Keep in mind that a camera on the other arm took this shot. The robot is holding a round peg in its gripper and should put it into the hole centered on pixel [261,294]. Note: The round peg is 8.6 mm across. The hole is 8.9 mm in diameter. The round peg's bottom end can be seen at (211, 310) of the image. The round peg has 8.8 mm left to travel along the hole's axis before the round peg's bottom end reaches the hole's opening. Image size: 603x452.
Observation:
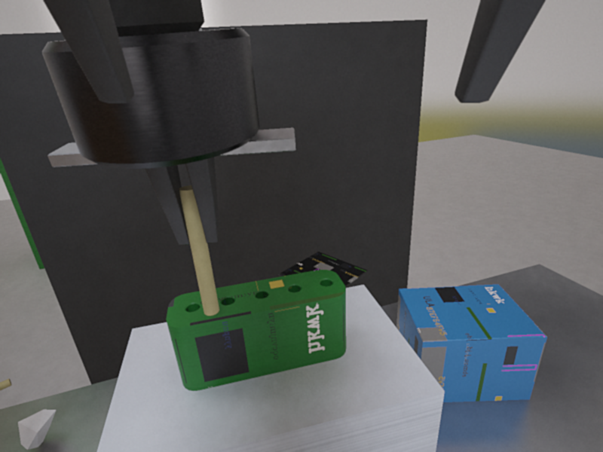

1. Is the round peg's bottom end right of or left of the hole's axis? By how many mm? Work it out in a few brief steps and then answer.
Tip at (211, 310), hole at (261, 294)
Gap along the axis ≈ 8.8 mm
Pushed straight in, it lands at (214, 323)
Its miss has a component of 51.5 px left
Scale that way ≈ 1.63 px/mm
Offset = 51.5 / 1.63 = 31.6 mm
Final answer: Left, 31.6 mm

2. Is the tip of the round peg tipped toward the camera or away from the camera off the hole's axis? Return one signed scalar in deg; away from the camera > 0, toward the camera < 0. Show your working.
If it were straight, the round peg would be seen about 55° from end-on
It's seen about 55° from end-on
Its upper end leans 55 - 55 = 0°
Final answer: 0

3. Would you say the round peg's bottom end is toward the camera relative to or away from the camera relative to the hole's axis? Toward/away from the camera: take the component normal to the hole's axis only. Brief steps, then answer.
Tip at (211, 310), hole at (261, 294)
Gap along the axis ≈ 8.8 mm
Pushed straight in, it lands at (214, 323)
Its miss has a component of 19.2 px toward the camera
Scale that way ≈ 0.95 px/mm
Offset = 19.2 / 0.95 = 20.2 mm
Final answer: Toward
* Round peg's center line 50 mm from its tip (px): (196, 232)
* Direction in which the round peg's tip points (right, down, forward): [0.06, 0.91, 0.40]
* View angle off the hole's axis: 56°
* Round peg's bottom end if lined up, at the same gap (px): (260, 282)
